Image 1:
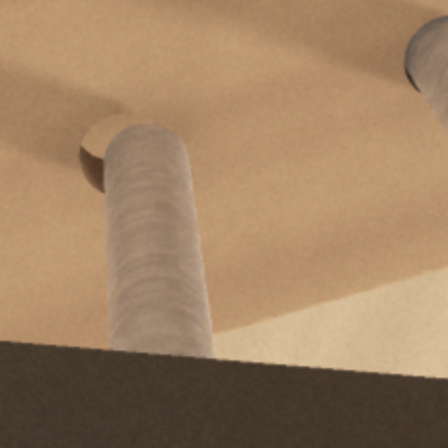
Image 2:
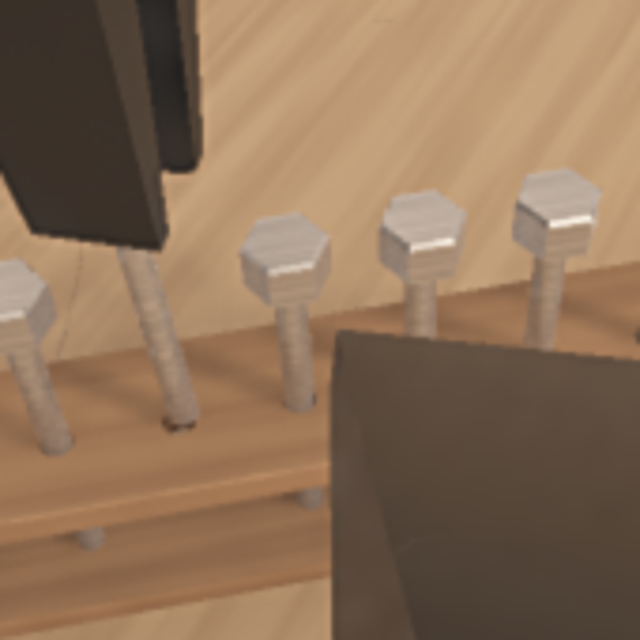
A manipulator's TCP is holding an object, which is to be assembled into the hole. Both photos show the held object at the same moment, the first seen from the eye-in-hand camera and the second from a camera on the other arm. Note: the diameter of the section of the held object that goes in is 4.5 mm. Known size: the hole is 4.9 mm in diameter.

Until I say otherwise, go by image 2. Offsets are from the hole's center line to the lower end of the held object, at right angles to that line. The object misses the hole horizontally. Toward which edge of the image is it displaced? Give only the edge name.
right
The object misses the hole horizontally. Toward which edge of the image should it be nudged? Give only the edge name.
left
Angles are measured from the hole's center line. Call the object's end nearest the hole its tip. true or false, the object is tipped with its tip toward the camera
true
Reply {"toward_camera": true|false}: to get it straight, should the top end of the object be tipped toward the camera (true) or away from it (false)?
{"toward_camera": true}
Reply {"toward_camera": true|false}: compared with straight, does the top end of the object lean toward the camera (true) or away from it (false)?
{"toward_camera": false}
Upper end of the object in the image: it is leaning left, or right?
left
